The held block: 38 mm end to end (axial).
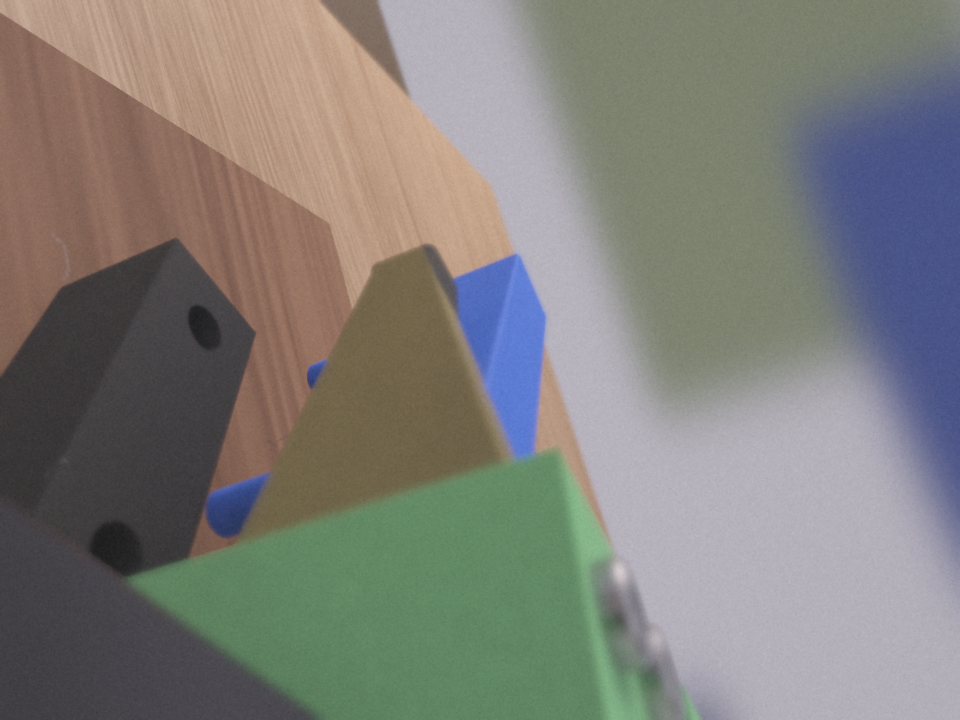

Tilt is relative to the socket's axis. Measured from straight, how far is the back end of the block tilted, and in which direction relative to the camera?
3°, toward the camera

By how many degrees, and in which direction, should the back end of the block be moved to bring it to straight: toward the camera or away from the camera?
3°, away from the camera

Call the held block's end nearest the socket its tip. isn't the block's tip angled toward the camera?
no

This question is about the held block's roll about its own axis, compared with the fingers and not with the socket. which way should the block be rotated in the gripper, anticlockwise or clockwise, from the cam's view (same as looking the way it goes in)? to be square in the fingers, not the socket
anticlockwise

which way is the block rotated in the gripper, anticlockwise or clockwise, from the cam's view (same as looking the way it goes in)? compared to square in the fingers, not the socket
clockwise

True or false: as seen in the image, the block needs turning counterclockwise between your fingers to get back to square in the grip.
True

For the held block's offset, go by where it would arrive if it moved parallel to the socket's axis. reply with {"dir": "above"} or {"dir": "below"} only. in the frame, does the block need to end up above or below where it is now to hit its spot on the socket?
{"dir": "above"}

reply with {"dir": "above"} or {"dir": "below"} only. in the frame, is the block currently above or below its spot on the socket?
{"dir": "below"}

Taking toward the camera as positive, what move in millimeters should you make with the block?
18.8 mm

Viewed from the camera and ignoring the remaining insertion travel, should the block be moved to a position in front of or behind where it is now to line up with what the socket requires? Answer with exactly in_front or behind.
in_front

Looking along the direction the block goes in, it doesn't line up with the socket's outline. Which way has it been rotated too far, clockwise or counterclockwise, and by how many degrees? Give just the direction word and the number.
clockwise 19
